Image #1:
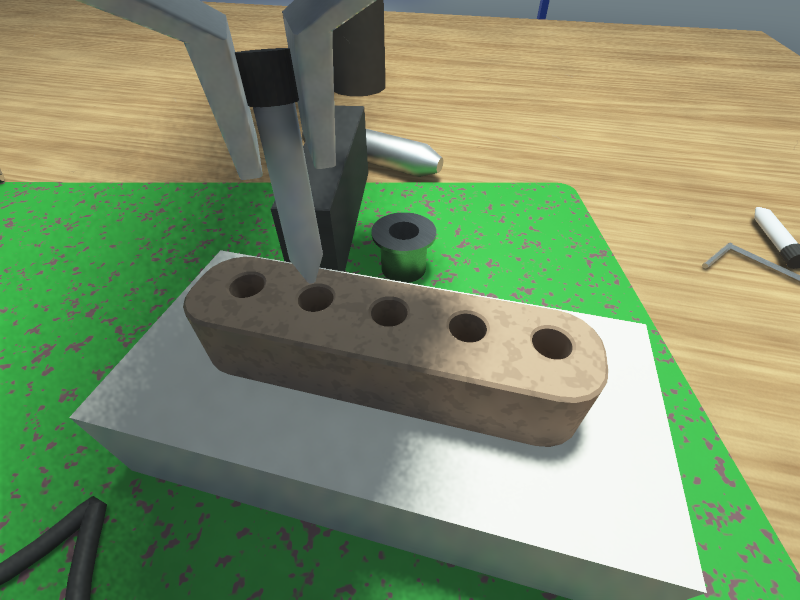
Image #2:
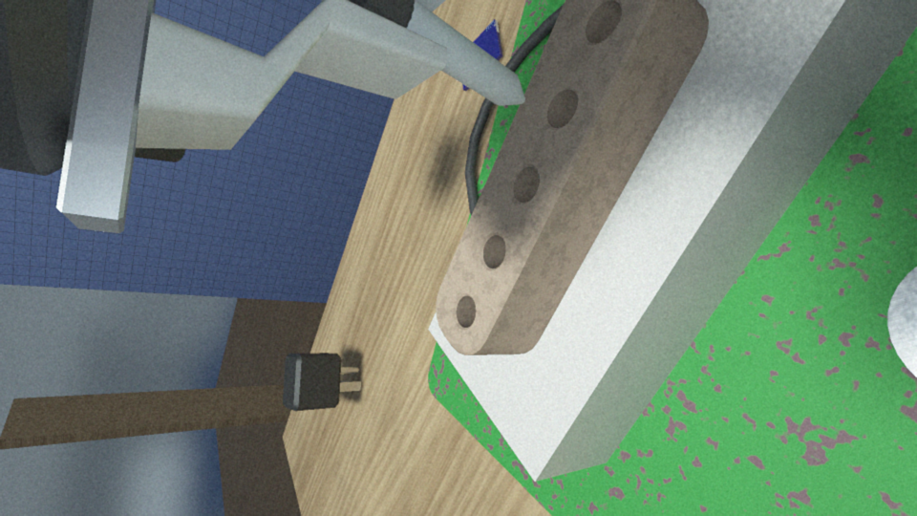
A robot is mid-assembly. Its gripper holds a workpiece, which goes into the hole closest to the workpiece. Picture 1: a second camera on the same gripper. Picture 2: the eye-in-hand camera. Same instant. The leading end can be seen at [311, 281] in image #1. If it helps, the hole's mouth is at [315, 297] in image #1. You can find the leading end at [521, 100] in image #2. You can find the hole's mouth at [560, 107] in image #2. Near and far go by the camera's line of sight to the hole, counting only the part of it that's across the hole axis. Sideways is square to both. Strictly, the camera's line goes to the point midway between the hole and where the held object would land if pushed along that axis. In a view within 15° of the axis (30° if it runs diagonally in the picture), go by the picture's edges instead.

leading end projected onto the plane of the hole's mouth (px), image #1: [317, 307]
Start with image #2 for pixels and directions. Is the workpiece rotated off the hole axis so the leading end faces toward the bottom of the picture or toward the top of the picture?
down
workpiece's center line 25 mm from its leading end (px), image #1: [291, 186]
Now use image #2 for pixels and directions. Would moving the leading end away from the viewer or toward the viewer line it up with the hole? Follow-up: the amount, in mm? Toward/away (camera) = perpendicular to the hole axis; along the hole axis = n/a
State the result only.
3.5 mm toward
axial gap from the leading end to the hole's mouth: 9.8 mm
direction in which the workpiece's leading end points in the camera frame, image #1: [0.05, 0.82, 0.57]
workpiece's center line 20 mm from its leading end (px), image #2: [471, 66]
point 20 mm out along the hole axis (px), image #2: [504, 81]
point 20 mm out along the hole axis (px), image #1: [303, 240]
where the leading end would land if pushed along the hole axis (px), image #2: [547, 112]
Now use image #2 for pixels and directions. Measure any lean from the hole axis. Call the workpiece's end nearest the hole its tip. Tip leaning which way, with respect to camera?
Away from the camera.
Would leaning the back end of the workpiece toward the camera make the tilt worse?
Yes
